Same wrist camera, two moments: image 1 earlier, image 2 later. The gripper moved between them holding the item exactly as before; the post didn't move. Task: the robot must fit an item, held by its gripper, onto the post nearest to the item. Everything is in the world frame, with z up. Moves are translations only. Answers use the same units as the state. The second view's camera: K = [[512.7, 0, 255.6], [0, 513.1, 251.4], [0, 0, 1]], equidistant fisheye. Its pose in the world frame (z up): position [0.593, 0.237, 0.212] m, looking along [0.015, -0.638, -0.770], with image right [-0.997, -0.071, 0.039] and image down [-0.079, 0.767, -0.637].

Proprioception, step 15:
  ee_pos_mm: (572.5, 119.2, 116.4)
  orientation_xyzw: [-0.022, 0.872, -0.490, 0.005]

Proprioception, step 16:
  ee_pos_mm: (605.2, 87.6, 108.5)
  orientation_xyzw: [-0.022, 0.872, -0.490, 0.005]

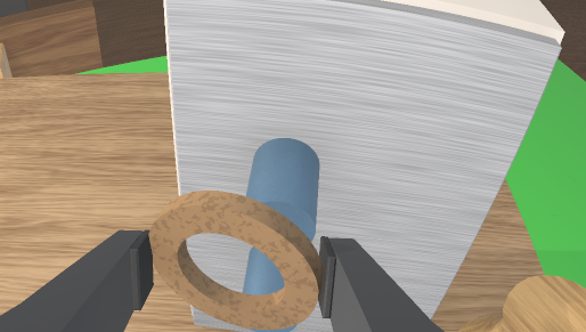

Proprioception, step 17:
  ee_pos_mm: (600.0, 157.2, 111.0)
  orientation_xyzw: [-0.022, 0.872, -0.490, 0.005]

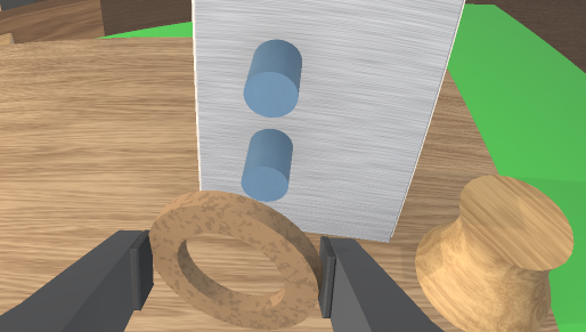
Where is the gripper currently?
(600.0, 157.2, 111.0)

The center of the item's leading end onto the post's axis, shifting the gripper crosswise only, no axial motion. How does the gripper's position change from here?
(0.4, 0.0, -7.3)

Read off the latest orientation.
[-0.022, 0.872, -0.490, 0.005]

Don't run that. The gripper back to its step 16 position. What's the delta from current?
(5.2, -69.6, -2.5)

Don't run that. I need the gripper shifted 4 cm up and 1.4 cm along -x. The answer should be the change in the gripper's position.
(-14.0, 0.0, 40.0)
